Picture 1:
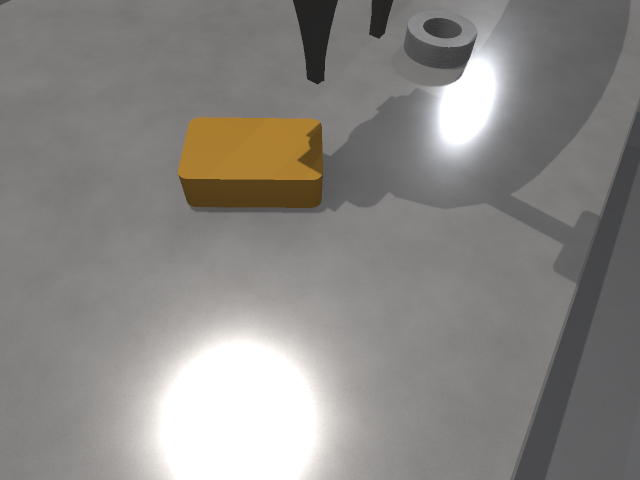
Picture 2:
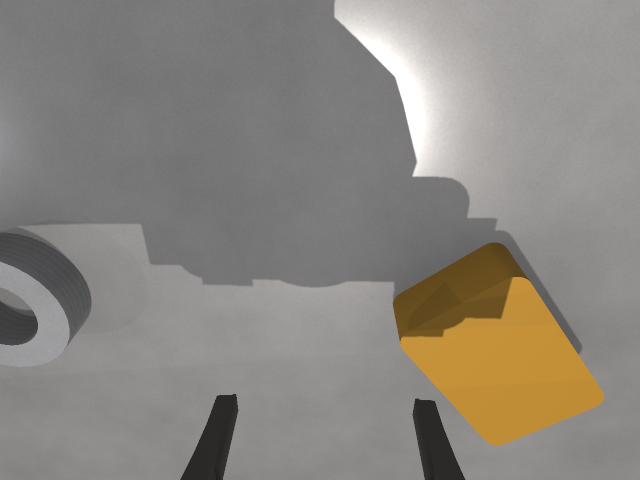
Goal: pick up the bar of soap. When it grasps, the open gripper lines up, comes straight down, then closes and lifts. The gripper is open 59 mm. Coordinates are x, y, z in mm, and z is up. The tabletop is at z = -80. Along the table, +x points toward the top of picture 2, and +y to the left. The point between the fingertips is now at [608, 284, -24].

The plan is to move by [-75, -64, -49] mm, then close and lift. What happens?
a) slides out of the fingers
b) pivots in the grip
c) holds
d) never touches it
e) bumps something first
d

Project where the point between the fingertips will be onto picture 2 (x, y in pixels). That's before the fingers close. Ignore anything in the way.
[450, 429]

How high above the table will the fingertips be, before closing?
7 mm
